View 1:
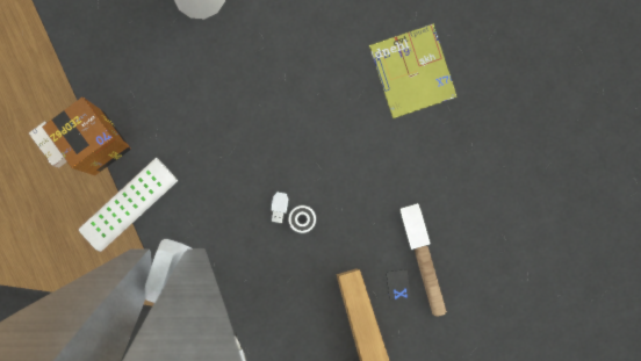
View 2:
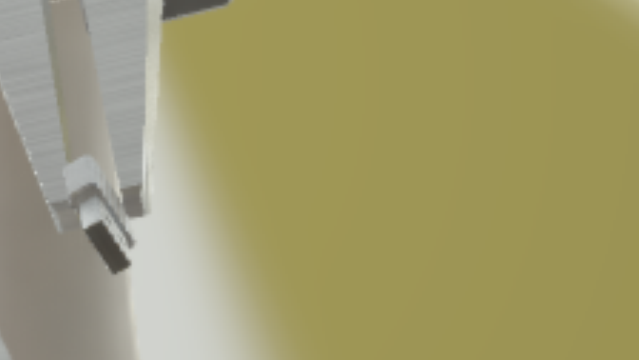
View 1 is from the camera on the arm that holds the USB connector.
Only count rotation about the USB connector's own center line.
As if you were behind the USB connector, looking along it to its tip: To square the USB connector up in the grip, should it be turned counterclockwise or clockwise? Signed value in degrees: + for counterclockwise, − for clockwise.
18

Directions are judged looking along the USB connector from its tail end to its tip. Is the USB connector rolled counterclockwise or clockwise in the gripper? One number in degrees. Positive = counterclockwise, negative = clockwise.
-18
